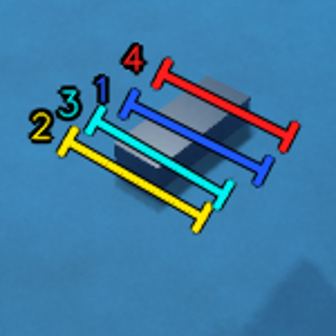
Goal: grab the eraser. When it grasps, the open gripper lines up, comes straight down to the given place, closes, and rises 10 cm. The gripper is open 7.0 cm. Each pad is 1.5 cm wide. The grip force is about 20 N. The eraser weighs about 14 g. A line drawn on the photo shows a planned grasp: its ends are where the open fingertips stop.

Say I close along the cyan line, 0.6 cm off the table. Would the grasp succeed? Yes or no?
Yes
